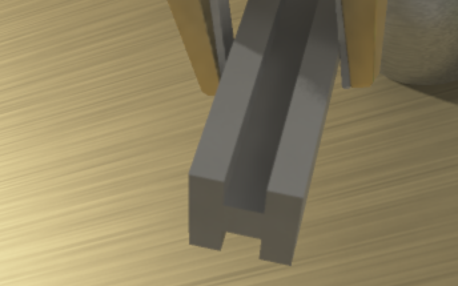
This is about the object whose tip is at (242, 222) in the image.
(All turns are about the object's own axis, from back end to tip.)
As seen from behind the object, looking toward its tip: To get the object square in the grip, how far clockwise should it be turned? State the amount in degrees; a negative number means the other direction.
18.1
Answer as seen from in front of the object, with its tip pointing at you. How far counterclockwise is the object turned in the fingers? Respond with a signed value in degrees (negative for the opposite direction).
-18.1
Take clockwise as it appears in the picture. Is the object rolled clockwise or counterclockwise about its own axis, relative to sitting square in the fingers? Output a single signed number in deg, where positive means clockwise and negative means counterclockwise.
18.1
